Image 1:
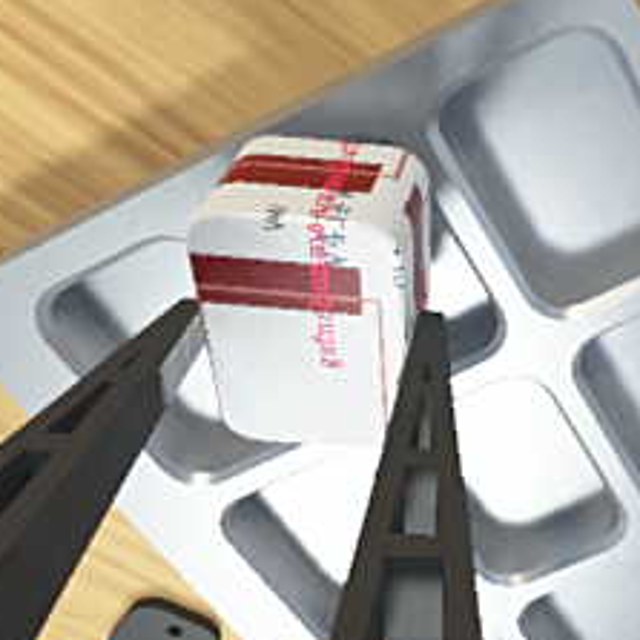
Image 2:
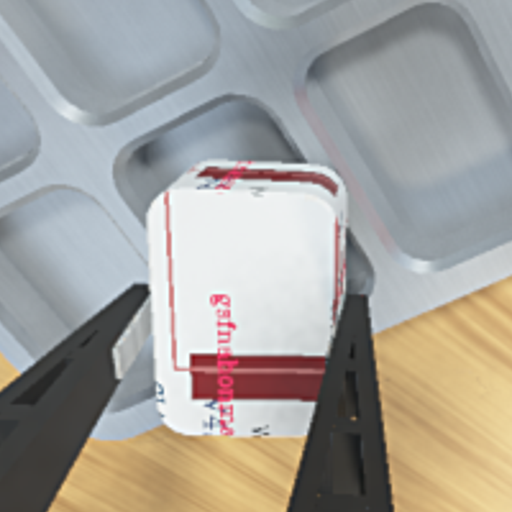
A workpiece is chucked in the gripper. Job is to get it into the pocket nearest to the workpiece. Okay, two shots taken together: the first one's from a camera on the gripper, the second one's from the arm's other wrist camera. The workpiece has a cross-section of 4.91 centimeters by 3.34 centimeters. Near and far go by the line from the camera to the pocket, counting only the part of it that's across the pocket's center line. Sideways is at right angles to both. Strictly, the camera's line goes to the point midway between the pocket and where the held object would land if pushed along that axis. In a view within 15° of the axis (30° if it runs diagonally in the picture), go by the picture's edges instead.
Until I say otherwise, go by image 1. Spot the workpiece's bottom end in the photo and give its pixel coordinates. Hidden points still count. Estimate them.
(342, 255)

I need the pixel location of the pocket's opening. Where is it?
(372, 280)

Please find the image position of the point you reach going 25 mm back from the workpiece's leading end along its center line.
(303, 342)

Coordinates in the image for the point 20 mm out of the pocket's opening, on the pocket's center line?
(356, 331)

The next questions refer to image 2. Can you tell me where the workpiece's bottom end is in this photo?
(266, 273)

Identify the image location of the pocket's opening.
(248, 230)

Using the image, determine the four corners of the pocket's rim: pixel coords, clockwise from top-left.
(106, 164), (251, 90), (378, 290), (245, 348)

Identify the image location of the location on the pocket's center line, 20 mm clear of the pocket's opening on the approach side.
(221, 275)

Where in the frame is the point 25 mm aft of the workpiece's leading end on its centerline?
(245, 320)

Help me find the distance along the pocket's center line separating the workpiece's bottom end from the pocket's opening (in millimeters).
5.1 mm

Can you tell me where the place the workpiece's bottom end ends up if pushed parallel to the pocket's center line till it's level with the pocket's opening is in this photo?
(272, 262)

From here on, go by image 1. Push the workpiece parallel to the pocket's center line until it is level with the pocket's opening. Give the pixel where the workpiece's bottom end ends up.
(346, 244)

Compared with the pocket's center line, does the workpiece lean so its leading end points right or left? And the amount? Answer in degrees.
right, 2°

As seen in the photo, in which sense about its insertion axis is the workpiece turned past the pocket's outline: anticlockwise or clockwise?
clockwise

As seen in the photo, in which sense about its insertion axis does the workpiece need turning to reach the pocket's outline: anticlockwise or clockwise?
anticlockwise

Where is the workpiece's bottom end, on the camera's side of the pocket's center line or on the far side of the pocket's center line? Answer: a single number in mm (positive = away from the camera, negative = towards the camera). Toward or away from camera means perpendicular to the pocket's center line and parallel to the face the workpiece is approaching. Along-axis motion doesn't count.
-5.8

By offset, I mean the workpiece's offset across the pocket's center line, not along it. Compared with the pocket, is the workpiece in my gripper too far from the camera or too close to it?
It's too close to the camera.

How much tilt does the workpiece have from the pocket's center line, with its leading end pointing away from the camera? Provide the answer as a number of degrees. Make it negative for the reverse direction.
-11

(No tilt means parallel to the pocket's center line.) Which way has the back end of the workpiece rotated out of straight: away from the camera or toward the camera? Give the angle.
Away from the camera, 11°

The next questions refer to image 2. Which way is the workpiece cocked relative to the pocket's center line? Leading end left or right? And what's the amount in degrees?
0°
